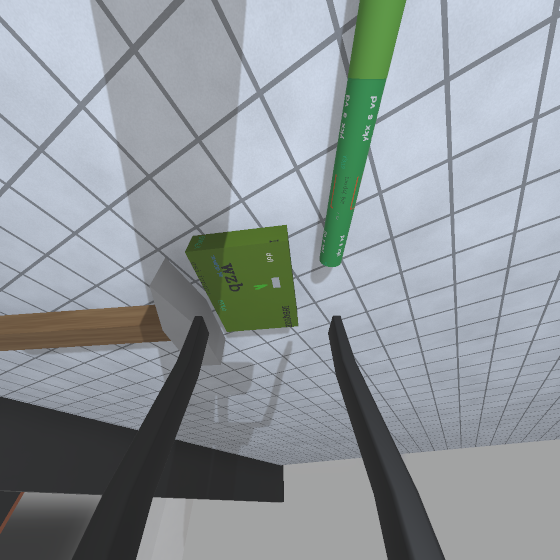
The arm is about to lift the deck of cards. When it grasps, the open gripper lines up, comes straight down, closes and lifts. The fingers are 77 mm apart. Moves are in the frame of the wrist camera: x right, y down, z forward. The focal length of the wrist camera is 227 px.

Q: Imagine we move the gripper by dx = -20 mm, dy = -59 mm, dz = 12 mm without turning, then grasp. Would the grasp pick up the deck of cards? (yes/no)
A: yes

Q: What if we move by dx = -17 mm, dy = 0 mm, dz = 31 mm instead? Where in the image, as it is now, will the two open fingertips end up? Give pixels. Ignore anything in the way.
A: (196, 317) and (298, 316)

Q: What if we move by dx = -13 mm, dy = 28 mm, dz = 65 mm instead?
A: (215, 341) and (299, 341)
